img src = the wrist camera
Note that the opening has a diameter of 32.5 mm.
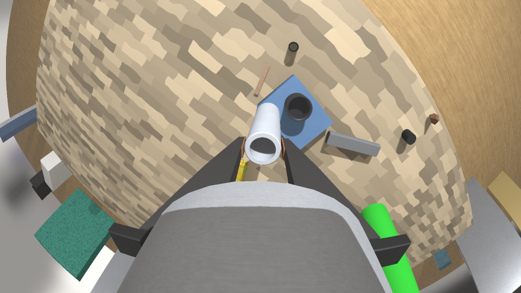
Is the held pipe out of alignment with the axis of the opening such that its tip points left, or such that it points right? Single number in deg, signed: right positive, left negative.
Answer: 2
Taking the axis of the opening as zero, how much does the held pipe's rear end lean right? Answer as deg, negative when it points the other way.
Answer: -2
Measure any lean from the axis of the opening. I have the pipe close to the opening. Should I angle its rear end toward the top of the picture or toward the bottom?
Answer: Top
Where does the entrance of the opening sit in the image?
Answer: [299, 108]
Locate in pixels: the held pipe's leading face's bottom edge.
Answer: [267, 125]
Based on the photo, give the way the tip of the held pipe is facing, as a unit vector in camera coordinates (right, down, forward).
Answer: [0.08, -0.42, 0.90]
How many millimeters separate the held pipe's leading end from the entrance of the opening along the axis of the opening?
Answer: Can't tell exactly from nearly end-on: about 20 to 51 mm. A side view would help.
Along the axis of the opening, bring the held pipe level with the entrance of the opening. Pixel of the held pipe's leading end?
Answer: [267, 108]
